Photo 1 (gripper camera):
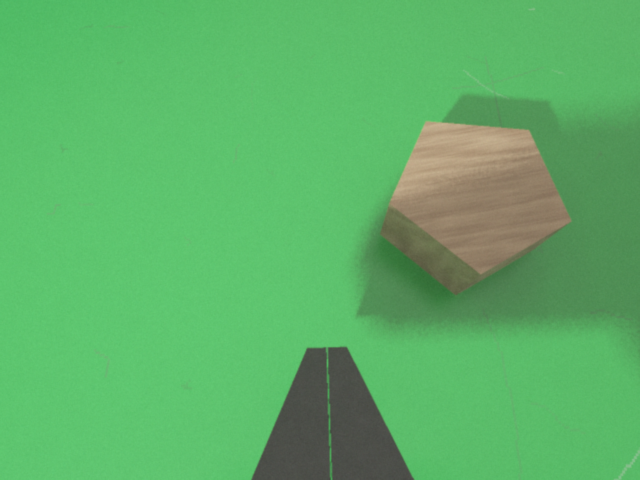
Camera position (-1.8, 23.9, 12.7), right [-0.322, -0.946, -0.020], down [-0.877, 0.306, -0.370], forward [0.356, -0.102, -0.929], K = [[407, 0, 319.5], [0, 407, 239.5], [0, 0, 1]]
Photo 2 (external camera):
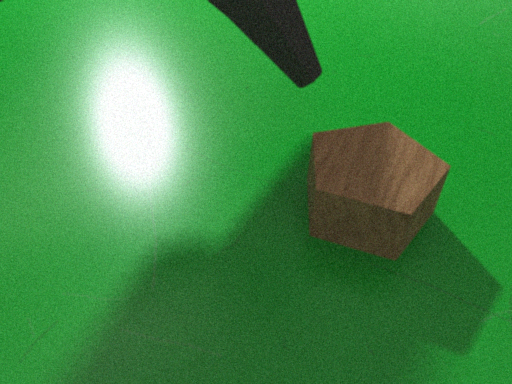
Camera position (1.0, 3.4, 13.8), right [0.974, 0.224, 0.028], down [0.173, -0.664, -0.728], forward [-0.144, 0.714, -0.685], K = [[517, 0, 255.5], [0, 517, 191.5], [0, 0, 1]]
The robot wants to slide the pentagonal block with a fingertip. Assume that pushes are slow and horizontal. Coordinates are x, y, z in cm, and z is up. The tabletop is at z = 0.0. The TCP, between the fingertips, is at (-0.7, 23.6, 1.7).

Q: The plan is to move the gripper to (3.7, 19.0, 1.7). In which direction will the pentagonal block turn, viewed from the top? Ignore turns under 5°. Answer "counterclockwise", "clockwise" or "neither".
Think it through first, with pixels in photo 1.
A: The push goes from (327, 358) to (421, 166).
In photo 1, it goes mostly up.
The center of mass is at (466, 204). Projected to the push's height, it's at (472, 195).
The push's line passes left of the center of mass.
Pushing up, left of the center of mass, turns it clockwise.
Answer: clockwise
